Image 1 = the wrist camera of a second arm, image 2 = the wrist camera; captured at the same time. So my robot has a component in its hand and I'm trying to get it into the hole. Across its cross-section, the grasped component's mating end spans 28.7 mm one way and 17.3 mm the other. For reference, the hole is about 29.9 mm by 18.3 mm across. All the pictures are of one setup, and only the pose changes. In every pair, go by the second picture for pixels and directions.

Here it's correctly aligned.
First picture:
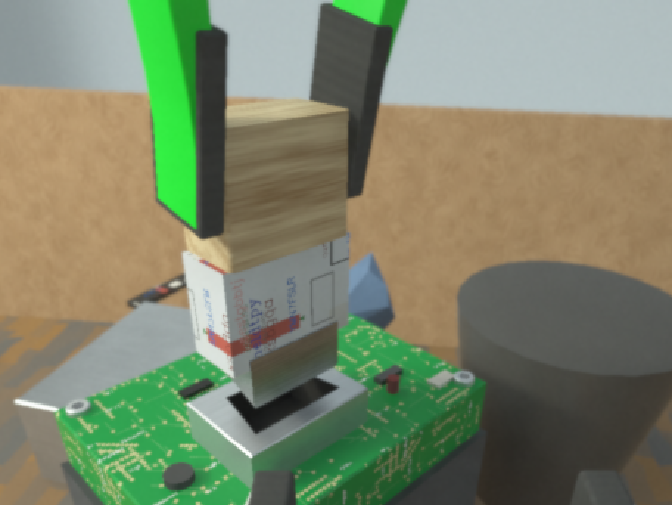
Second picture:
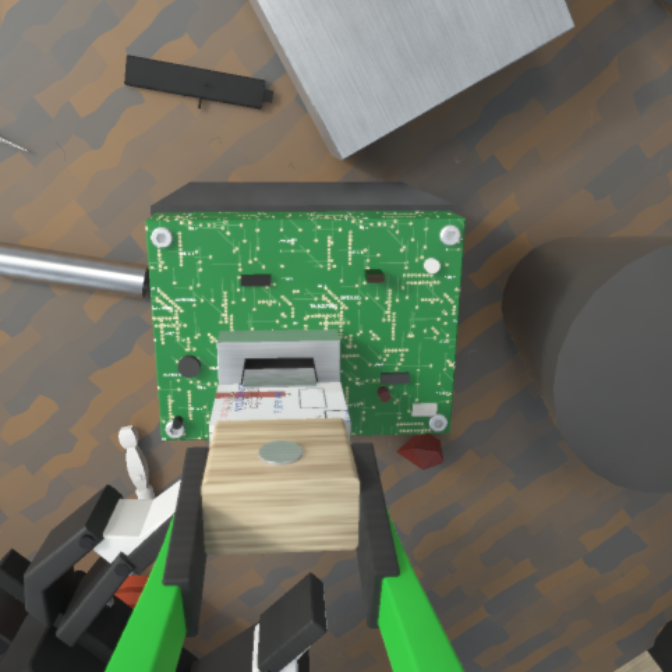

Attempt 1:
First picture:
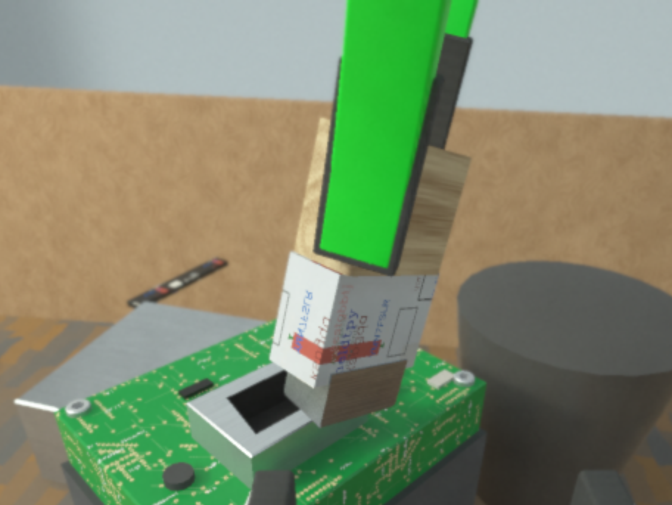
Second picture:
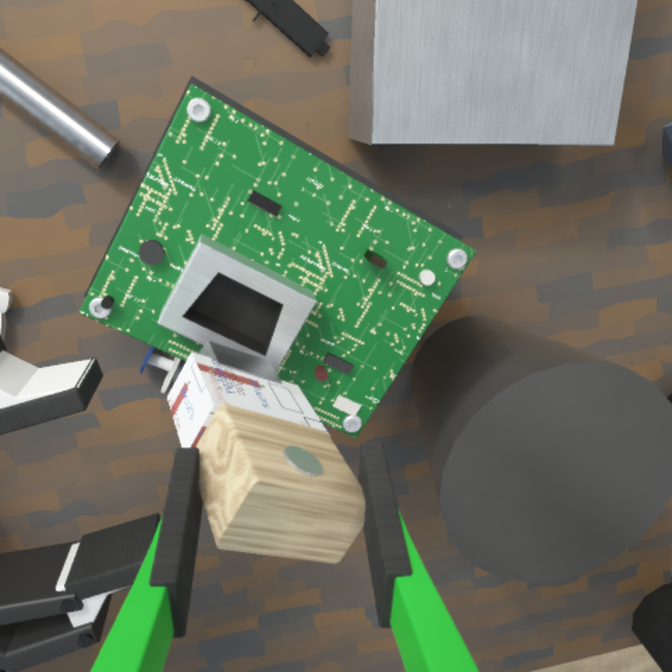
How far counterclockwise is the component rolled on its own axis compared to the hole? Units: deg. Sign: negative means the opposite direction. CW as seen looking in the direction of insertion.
0

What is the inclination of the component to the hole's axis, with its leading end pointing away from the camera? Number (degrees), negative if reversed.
-8

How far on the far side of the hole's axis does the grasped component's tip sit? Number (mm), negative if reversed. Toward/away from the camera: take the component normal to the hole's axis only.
18.1

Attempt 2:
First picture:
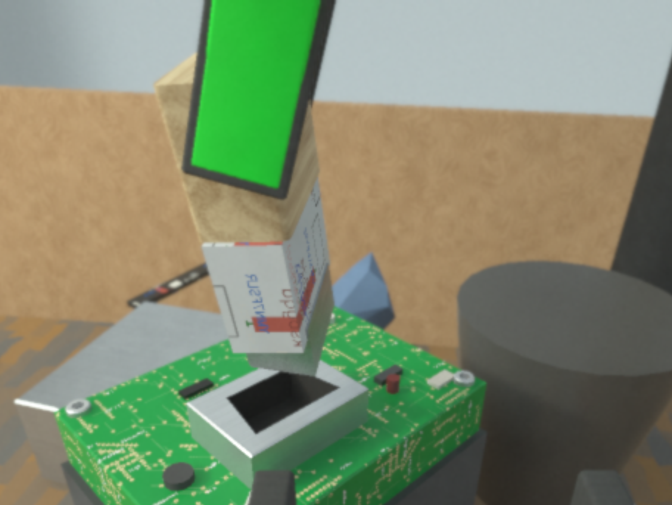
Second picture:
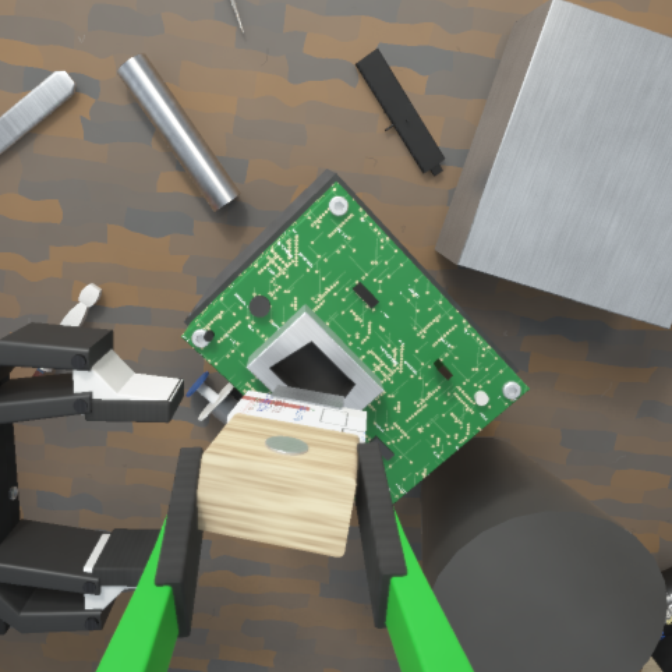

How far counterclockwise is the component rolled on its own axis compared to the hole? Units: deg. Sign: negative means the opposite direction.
38

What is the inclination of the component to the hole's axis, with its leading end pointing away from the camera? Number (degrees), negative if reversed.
7

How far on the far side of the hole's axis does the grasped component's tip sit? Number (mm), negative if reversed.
4.8

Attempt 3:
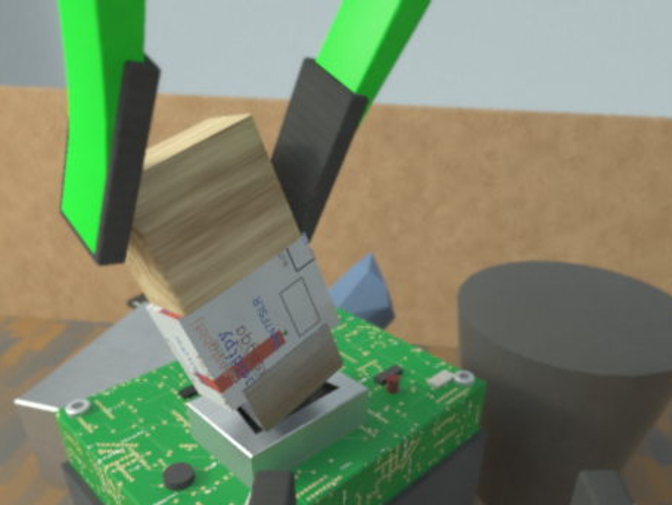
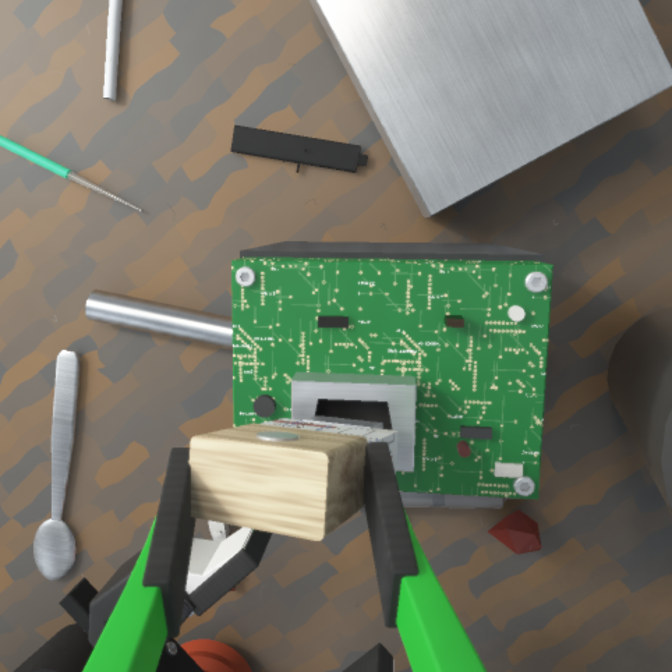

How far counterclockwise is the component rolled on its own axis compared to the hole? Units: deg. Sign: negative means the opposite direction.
0

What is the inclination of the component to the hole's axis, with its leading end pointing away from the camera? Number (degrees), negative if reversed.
10

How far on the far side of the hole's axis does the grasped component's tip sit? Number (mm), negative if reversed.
4.8
